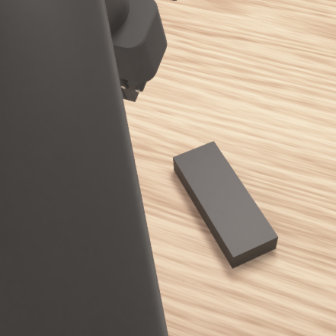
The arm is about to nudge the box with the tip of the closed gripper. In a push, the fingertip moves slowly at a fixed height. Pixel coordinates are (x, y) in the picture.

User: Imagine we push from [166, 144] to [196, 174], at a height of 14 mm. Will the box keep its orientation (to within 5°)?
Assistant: Yes
